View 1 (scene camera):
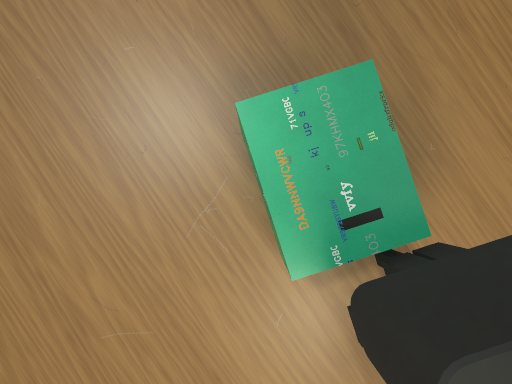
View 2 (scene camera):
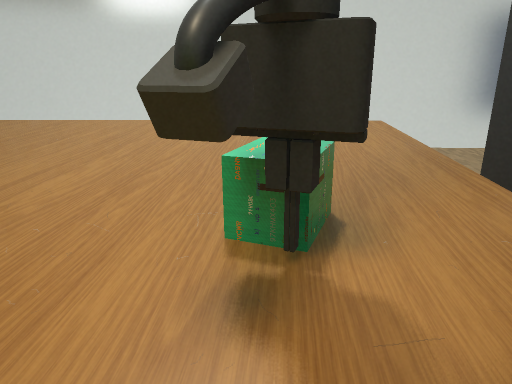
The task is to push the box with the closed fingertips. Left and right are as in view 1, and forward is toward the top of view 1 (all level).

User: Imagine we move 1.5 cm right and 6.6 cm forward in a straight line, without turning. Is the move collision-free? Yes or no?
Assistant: No
